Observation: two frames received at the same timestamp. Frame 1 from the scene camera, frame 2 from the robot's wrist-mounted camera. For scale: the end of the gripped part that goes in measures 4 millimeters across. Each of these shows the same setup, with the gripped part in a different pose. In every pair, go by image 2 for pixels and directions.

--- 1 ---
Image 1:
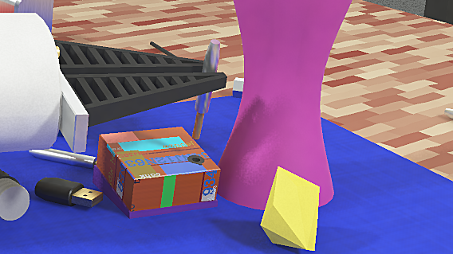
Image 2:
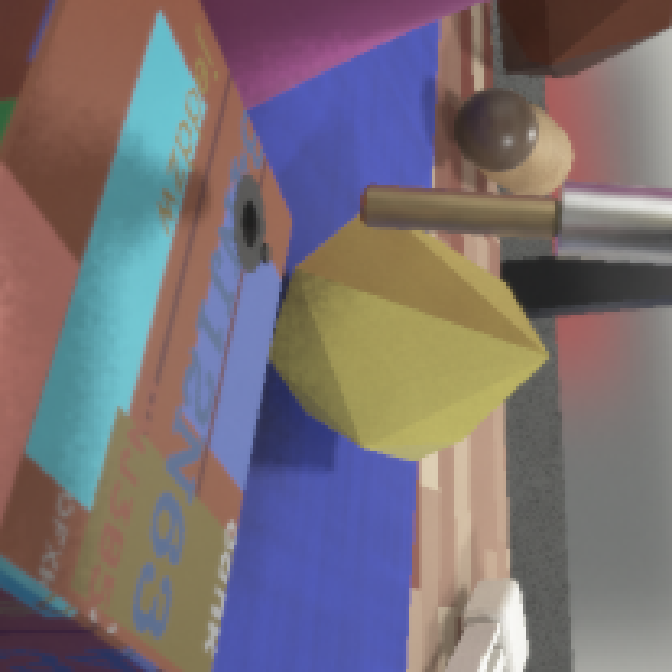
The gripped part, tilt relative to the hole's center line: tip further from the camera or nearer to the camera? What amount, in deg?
nearer, 5 deg
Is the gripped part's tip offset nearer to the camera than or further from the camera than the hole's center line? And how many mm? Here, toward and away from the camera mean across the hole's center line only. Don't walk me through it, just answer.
nearer, 2.8 mm
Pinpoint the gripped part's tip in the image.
[361, 205]
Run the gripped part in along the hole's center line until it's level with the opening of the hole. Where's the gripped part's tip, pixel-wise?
[239, 207]
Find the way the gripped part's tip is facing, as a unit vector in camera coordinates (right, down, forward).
[-1.00, -0.07, -0.07]

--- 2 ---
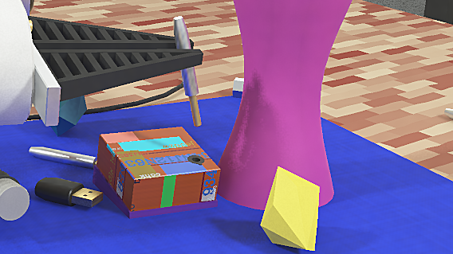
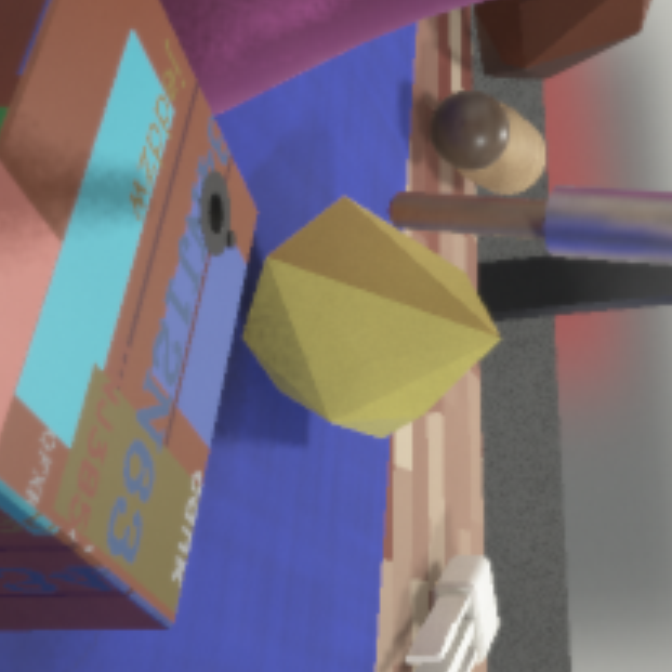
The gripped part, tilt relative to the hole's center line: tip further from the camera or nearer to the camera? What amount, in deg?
further, 17 deg
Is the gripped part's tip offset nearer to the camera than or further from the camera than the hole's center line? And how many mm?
nearer, 1.7 mm
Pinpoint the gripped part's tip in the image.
[394, 209]
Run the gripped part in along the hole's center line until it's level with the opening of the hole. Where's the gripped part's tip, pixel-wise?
[209, 213]
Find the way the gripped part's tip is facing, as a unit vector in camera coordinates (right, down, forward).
[-0.95, -0.07, 0.31]
